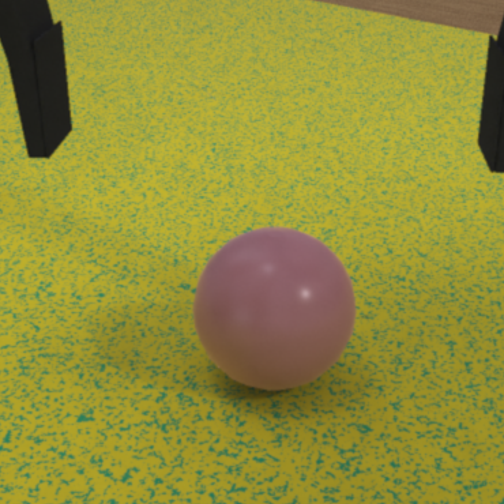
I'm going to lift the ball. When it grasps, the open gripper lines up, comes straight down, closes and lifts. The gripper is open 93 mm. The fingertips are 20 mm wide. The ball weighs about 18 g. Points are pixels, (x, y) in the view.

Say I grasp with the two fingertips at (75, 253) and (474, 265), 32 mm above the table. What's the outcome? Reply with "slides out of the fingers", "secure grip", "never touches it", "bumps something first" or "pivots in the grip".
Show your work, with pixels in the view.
Way in: clear.
The fingers overlap it by 7 mm from their tips.
They meet a corner or a slope.
That's too steep for friction to hold.
Answer: slides out of the fingers
